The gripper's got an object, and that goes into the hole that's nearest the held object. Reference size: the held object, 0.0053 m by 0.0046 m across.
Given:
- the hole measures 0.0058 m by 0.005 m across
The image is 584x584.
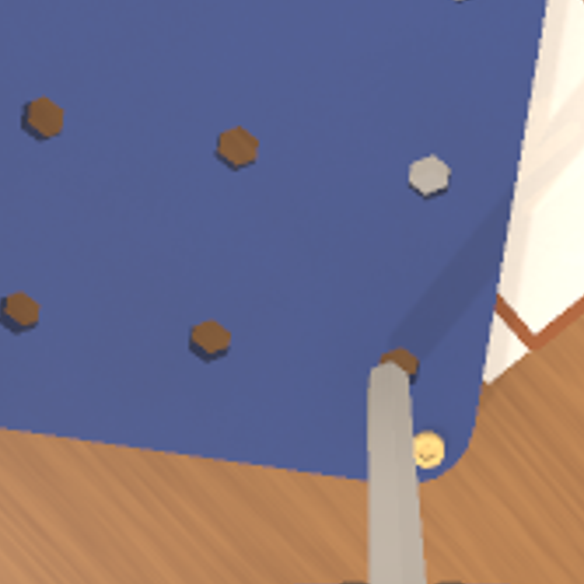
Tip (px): [387, 380]
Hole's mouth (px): [398, 369]
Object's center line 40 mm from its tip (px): [394, 529]
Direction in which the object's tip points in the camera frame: [-0.03, -0.14, 0.99]
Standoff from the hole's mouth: 3.1 mm
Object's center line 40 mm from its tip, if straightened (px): [388, 528]
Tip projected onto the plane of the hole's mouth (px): [387, 372]
